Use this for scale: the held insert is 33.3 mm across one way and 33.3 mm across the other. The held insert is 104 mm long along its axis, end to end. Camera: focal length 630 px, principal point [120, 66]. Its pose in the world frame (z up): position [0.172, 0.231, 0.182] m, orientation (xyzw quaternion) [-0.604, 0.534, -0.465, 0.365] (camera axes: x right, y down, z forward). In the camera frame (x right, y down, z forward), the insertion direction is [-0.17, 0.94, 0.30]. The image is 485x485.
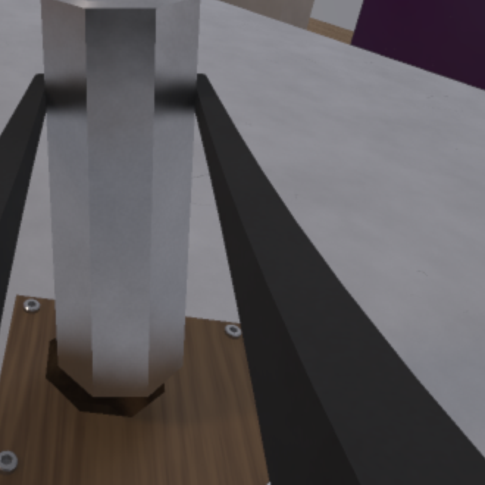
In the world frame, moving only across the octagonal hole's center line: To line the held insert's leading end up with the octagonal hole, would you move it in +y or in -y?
+y
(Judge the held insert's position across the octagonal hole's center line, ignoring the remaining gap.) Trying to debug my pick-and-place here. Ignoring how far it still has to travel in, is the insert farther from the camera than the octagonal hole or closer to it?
Closer
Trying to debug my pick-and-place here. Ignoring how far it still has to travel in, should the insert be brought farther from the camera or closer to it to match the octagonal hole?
Farther
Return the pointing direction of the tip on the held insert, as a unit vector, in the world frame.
[0.06, -0.17, -0.98]
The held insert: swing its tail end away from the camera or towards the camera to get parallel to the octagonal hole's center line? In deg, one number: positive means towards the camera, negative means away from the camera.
-5
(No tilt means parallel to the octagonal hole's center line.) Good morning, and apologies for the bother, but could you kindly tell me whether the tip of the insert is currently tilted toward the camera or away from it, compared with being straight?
Away
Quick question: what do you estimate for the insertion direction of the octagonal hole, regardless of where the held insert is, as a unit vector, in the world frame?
[0.00, 0.00, -1.00]
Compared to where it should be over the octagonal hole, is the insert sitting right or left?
right
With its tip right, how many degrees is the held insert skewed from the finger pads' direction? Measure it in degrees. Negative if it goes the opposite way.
0
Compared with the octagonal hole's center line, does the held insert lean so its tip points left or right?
Right
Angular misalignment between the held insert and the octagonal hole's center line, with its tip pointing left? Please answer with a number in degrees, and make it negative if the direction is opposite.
-9
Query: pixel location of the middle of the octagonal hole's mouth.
[105, 365]
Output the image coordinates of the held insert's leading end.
[120, 348]
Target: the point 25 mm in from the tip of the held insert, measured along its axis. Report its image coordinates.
[120, 276]
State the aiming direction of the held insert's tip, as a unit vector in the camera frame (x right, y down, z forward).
[0.00, 0.93, 0.37]
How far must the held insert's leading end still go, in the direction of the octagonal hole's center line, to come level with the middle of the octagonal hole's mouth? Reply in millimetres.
11.3 mm
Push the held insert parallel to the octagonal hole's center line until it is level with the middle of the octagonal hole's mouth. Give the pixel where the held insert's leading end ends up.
[113, 380]
